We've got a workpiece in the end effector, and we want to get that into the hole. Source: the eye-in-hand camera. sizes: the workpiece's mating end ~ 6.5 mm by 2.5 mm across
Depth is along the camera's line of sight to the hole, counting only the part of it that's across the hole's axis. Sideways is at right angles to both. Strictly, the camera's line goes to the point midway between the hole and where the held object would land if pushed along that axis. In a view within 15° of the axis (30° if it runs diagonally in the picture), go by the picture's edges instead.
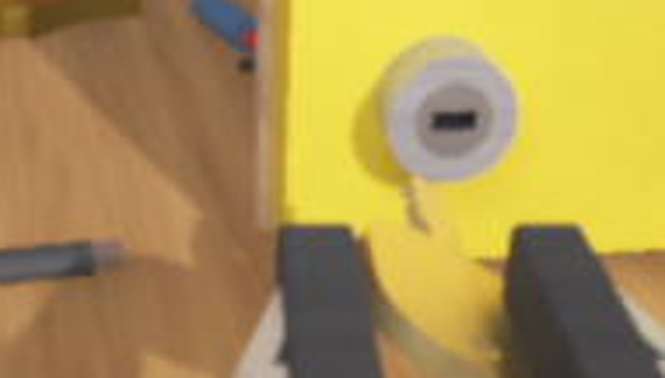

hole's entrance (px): [454, 120]
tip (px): [417, 186]
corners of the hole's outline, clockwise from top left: [432, 111], [477, 110], [475, 129], [430, 130]
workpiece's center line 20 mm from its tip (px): [441, 259]
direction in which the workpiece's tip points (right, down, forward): [0.04, -0.39, 0.92]
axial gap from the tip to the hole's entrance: 0.0231 m
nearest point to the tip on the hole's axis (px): [497, 186]
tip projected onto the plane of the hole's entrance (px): [382, 120]
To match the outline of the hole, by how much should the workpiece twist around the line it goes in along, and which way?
Anticlockwise, 30.3°.
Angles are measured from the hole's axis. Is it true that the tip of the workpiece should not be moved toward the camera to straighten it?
No
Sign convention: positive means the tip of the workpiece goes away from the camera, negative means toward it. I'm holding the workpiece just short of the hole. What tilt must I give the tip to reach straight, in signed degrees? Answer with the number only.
-2.9
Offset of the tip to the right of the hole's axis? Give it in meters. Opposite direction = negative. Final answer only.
-0.0093
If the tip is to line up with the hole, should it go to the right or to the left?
right
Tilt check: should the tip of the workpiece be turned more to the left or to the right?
left
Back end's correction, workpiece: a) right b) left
a
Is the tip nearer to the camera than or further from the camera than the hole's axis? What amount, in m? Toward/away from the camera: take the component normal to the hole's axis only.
0.0064 m nearer
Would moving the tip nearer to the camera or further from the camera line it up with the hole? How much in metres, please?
0.0064 m further
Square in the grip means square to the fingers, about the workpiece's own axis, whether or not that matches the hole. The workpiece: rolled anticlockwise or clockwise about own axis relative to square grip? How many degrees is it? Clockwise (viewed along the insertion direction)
30.3° clockwise
